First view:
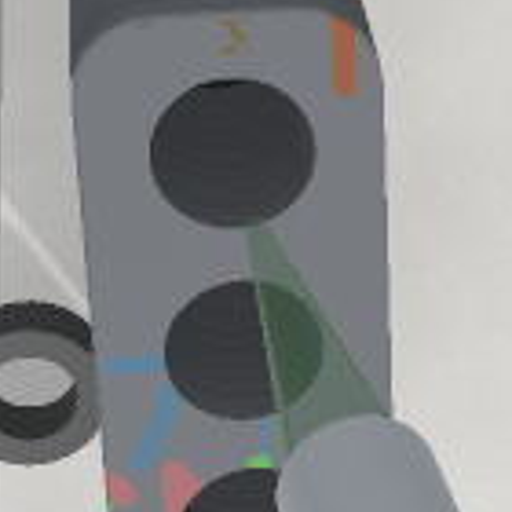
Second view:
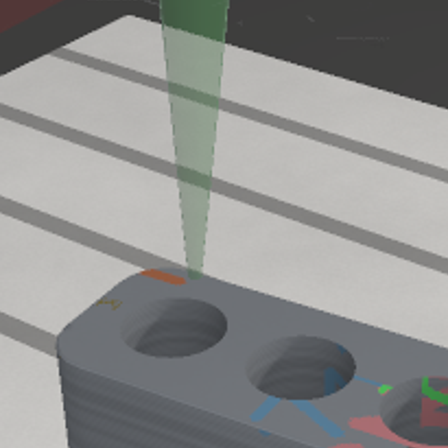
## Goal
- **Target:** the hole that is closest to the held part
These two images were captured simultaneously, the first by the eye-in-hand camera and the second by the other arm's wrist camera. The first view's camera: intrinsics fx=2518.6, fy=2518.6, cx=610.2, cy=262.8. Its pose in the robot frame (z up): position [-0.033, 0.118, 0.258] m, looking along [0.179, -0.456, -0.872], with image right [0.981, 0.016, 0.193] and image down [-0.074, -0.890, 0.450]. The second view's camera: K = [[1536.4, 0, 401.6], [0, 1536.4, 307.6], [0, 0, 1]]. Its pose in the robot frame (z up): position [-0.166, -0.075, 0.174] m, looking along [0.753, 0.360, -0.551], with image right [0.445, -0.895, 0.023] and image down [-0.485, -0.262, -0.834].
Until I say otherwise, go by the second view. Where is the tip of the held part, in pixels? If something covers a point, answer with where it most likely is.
[194, 276]
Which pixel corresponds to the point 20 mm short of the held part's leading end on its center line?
[194, 133]
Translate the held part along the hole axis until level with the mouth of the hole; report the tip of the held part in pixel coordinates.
[197, 328]
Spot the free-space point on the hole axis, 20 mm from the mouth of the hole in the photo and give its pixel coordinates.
[164, 196]
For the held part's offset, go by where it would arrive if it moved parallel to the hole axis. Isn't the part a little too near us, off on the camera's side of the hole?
Yes
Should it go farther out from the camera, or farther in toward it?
Farther out from the camera, 0.7 mm.
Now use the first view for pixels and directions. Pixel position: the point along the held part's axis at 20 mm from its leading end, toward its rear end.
[298, 335]
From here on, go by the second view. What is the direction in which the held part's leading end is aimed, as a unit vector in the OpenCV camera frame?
[-0.06, 0.88, 0.47]
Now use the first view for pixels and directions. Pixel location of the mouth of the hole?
[233, 154]
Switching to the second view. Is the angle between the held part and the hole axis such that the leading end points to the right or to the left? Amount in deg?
3 degrees left
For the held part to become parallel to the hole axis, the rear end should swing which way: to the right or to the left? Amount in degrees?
3 degrees left
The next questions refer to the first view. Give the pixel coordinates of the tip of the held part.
[255, 226]
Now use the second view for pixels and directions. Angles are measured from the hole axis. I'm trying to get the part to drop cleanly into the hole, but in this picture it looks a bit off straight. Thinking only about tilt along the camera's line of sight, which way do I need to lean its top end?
Toward the camera
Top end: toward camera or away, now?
away
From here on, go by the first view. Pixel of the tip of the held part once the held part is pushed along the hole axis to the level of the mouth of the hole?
[249, 184]
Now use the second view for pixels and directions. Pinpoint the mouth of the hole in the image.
[173, 327]
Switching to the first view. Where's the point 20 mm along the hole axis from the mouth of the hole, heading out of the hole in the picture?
[248, 258]
